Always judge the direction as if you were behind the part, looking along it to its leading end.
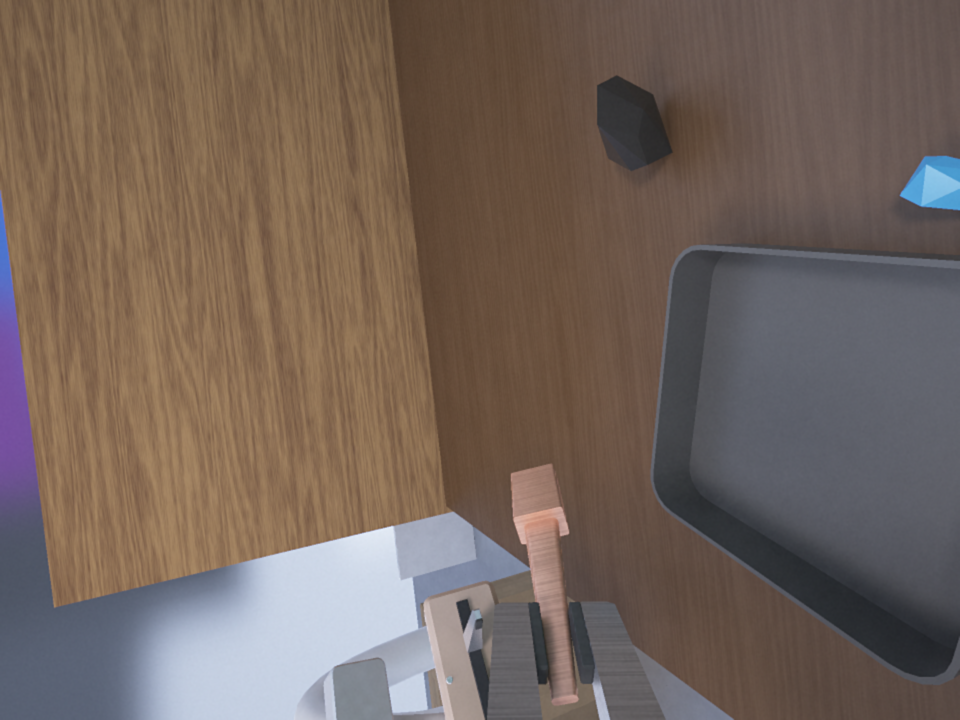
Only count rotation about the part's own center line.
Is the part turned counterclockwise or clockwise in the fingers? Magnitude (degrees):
counterclockwise, 16°
